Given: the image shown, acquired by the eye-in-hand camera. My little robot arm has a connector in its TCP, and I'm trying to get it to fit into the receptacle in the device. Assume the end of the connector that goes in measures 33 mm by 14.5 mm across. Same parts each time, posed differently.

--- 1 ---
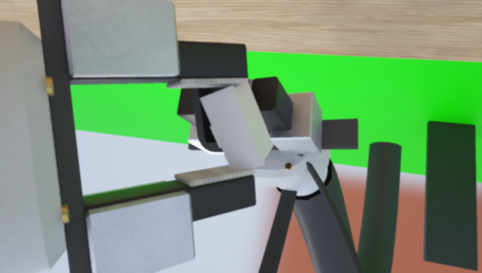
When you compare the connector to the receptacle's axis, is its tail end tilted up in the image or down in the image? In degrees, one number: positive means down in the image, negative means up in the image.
8
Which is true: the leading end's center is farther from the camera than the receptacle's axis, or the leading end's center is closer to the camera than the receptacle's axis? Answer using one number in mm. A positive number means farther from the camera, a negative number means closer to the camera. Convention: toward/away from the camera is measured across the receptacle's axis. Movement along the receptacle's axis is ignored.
-16
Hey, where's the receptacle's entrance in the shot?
[214, 109]
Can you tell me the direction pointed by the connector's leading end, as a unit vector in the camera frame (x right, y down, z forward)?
[0.34, -0.33, 0.88]

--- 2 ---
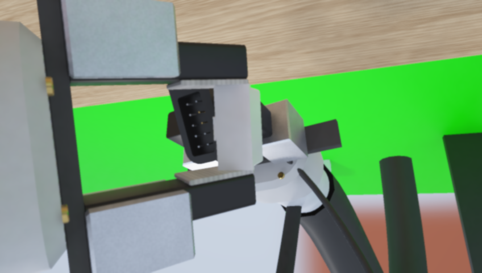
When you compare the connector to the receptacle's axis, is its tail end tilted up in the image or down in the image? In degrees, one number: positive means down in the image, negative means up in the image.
-3
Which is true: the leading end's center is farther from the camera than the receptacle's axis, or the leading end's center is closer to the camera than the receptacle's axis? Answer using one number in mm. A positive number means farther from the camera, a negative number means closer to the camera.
-34
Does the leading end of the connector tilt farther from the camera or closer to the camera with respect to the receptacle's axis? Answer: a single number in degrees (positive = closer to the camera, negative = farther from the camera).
-7
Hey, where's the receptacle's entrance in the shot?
[196, 124]
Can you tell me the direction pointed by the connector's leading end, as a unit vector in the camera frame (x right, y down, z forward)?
[0.29, -0.05, 0.96]
